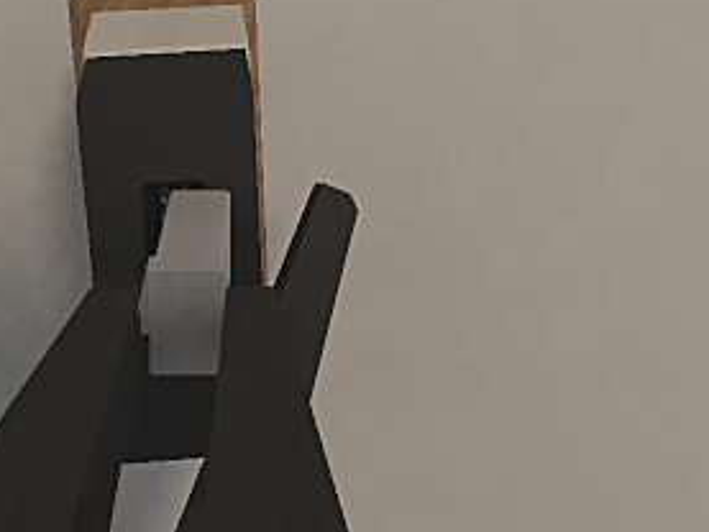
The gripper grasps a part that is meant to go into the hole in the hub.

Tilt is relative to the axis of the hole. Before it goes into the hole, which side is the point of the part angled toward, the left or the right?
It's angled toward the right.
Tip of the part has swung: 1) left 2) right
2
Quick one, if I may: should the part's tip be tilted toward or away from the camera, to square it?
Toward
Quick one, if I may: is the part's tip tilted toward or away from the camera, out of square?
Away
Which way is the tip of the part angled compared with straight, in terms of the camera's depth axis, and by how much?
Away from the camera, 3°
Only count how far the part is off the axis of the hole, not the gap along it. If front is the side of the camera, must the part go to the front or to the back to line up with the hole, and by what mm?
To the front, 0.8 mm.
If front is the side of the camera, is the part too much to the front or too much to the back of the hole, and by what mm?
Too much to the back, 0.8 mm.
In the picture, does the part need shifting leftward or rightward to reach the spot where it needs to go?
It needs shifting leftward.
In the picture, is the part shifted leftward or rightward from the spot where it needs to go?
It's shifted rightward.
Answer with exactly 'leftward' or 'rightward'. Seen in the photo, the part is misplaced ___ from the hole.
rightward
